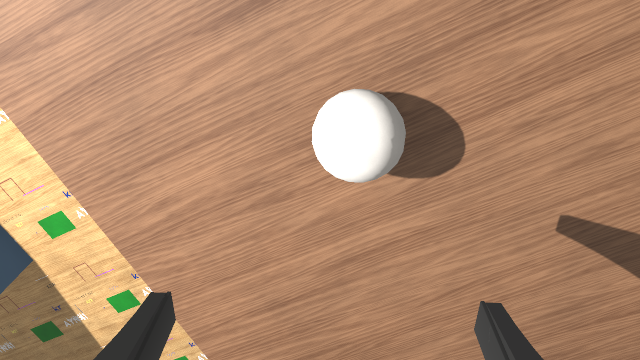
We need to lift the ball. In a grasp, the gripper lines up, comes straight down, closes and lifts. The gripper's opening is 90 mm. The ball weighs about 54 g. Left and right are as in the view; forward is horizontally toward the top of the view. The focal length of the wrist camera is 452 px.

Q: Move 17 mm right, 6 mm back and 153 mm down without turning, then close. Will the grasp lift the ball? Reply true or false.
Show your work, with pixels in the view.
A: Open fingertips: [283, 136] and [432, 140]
Their height above the table: 25 mm
Way in: clear.
The fingers overlap it by 30 mm from their tips.
Width at the pads: 54 mm
Once gripped, the pads press on it head-on.
Weight: about 54 g
Center of mass: [358, 136], 3 mm horizontally from the middle of where it's gripped
The pads can hold that.
Answer: true

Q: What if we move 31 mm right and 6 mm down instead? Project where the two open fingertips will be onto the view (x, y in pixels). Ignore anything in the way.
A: [280, 294] and [575, 303]
